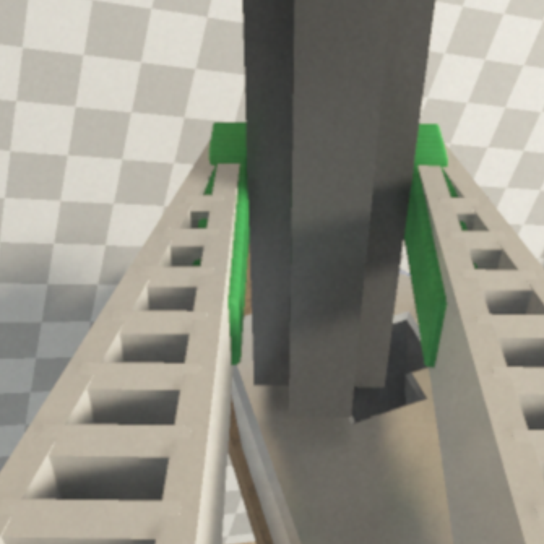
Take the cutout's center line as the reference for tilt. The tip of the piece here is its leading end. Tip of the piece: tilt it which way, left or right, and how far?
6° to the right

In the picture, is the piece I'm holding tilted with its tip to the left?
Yes

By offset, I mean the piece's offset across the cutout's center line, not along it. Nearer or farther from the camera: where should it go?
farther

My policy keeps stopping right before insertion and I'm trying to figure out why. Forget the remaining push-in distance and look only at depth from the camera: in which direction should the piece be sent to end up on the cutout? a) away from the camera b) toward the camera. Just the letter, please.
a

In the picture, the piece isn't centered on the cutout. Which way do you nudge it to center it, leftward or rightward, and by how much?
Rightward, 8.3 mm

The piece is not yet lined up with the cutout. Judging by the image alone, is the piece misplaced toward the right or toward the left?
Toward the left

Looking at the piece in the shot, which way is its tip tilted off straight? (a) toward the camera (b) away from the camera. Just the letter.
b

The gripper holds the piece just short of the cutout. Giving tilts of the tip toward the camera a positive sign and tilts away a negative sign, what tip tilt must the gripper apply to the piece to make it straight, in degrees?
+3°

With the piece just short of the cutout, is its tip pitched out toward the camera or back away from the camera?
Back away from the camera

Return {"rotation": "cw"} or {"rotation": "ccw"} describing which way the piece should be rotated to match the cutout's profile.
{"rotation": "ccw"}

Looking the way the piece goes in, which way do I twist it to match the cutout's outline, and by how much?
Counterclockwise, 19°
